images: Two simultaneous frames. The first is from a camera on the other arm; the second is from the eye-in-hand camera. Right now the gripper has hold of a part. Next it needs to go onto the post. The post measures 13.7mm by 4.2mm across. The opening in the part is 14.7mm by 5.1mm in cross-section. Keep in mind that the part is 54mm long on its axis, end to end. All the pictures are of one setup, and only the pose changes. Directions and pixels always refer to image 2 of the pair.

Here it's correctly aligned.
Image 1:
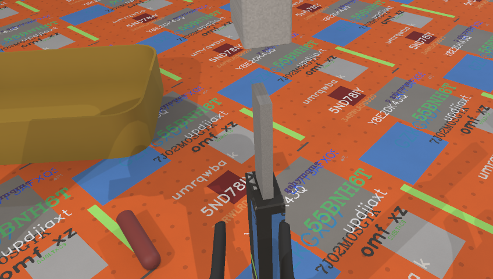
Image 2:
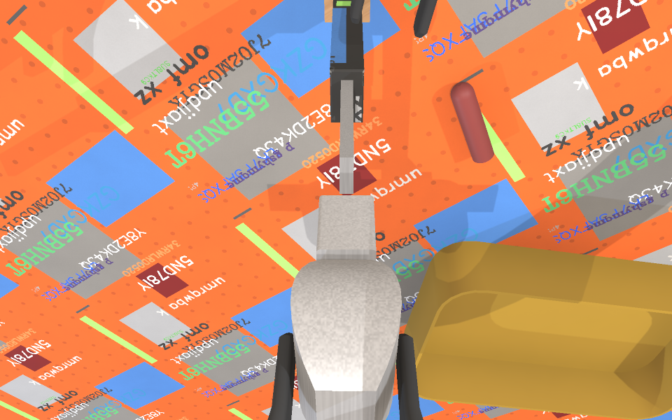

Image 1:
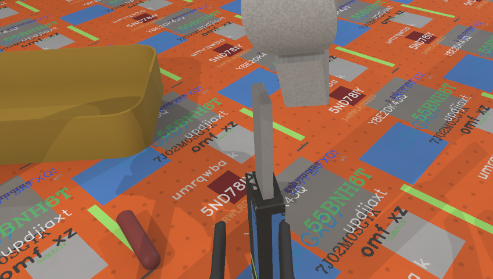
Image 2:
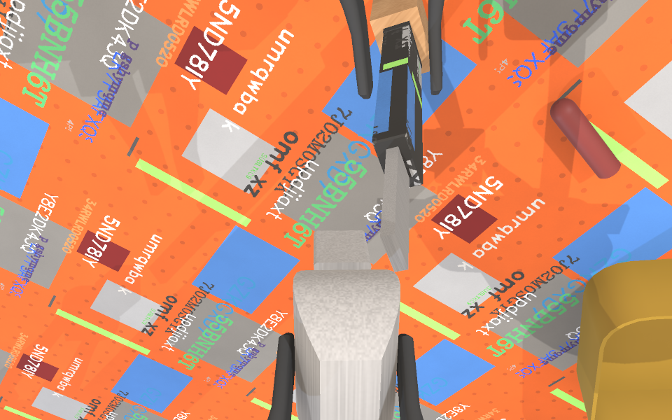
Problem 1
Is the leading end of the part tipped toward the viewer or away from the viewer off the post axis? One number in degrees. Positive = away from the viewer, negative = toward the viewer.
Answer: +18
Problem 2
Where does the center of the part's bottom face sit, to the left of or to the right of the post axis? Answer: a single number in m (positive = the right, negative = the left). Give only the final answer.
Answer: -0.0150
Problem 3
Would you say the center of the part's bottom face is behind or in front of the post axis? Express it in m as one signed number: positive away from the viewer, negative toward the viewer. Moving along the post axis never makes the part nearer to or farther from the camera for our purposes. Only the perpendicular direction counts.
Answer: +0.0036
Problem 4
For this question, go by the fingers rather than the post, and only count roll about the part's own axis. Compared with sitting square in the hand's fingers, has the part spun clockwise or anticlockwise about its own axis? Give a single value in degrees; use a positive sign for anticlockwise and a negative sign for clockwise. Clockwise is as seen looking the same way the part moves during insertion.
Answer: 0
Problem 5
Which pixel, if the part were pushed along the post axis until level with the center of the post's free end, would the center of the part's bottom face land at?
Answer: (340, 258)
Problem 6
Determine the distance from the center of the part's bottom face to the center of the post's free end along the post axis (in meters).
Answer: 0.0043 m

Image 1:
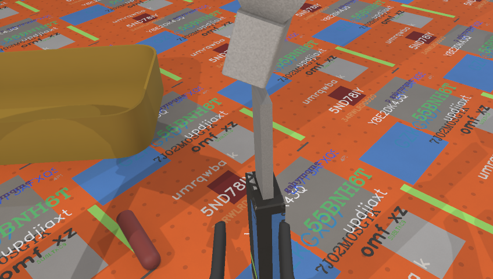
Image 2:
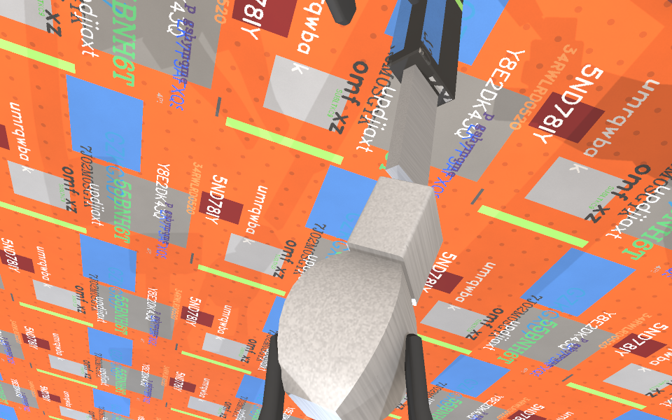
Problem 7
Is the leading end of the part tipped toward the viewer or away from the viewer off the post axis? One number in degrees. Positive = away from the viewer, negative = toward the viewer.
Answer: -11
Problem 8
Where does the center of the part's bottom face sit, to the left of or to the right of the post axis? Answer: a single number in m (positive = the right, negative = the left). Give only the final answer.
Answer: +0.0025
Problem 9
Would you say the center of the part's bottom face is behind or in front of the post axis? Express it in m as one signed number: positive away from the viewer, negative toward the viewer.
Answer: -0.0017
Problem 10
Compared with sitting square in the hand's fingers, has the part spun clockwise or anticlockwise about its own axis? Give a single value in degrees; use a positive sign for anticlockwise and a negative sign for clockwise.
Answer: +14
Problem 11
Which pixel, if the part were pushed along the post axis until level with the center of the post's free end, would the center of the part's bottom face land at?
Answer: (416, 181)
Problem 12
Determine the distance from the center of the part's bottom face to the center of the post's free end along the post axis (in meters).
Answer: 0.0101 m

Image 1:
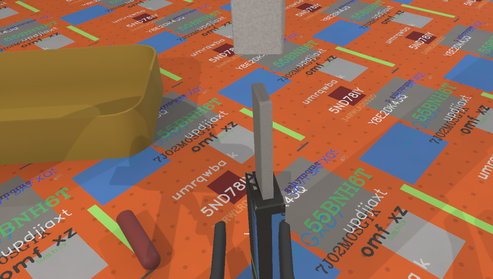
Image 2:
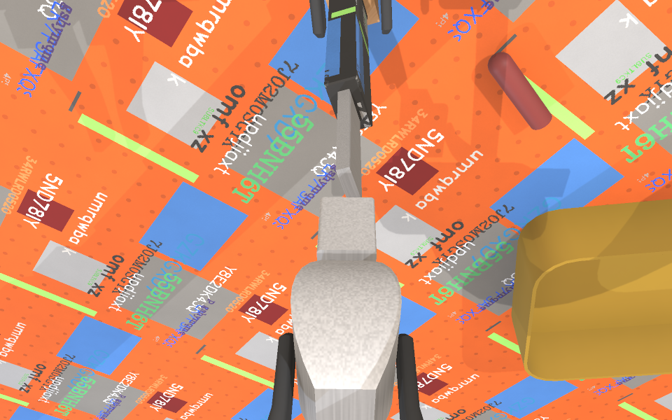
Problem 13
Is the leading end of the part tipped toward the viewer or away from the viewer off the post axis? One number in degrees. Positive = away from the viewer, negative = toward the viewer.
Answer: +1
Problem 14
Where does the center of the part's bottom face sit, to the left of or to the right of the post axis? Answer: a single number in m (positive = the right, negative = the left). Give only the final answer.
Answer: -0.0006
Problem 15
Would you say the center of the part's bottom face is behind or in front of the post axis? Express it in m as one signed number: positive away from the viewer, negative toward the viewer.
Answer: -0.0022
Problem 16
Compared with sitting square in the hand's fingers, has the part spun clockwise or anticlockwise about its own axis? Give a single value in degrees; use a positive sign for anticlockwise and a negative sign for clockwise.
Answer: 0
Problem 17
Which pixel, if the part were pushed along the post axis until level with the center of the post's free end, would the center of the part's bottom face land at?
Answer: (347, 180)
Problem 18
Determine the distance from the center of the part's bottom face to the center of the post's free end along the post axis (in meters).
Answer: 0.0216 m

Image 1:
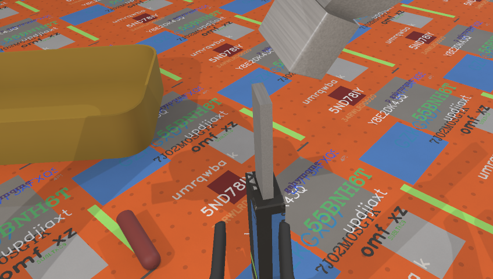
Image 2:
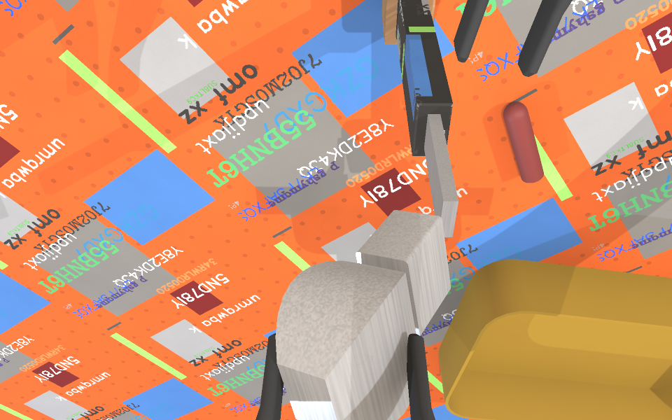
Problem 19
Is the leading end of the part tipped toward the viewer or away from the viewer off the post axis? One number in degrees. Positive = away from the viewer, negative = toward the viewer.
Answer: +11
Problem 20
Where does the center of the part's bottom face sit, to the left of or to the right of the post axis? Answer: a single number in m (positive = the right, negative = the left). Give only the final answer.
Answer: -0.0081
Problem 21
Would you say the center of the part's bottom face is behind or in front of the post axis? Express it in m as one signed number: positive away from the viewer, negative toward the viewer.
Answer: -0.0041
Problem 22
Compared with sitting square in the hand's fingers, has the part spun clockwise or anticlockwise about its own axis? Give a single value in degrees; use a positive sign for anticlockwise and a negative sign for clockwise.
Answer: +13
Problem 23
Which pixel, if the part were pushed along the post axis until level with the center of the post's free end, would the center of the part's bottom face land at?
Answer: (417, 213)
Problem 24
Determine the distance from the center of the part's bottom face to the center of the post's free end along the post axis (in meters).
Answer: 0.0143 m

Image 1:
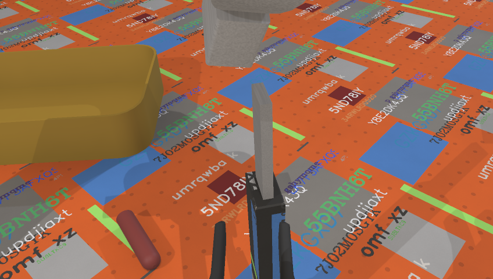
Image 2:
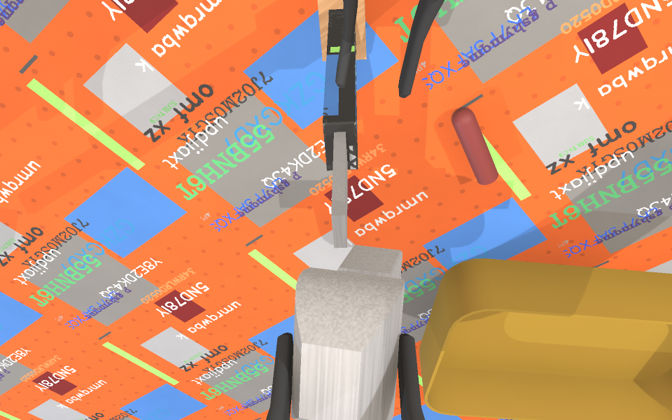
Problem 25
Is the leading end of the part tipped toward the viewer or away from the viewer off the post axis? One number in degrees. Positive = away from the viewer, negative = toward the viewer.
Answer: +28
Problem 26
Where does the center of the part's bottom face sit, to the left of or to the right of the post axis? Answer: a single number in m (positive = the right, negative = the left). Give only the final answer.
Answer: +0.0102
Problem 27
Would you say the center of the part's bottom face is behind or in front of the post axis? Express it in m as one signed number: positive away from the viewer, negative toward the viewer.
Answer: +0.0005
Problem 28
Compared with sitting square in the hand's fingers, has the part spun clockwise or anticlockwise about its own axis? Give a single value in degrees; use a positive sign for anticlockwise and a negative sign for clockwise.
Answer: -3
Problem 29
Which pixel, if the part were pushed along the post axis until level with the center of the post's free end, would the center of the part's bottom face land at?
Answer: (372, 232)
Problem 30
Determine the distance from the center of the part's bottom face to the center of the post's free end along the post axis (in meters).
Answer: 0.0220 m
